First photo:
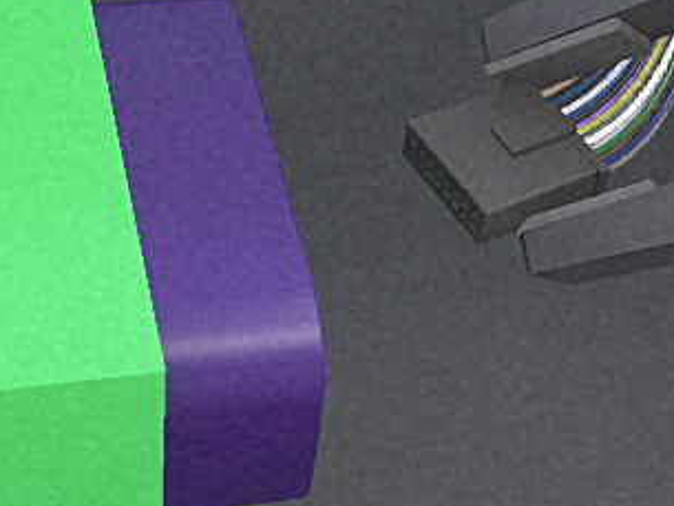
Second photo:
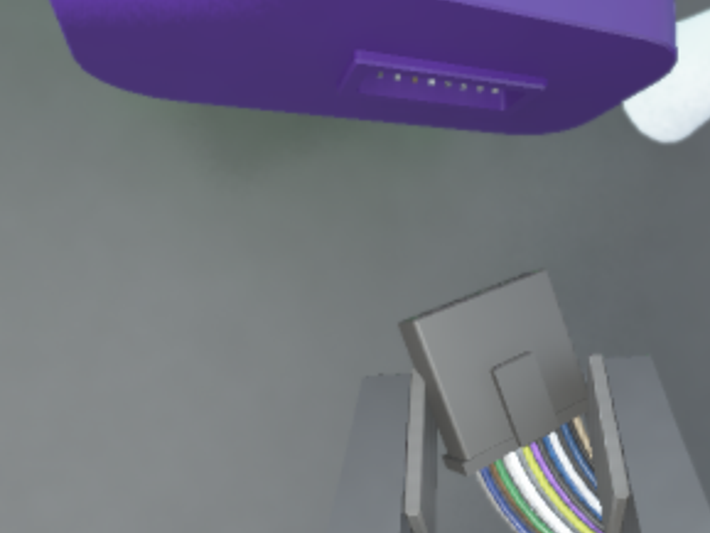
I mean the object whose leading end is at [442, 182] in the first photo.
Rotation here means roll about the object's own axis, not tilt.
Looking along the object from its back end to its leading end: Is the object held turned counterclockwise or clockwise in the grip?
Clockwise
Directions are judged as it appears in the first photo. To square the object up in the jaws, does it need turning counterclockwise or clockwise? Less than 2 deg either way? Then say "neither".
Clockwise
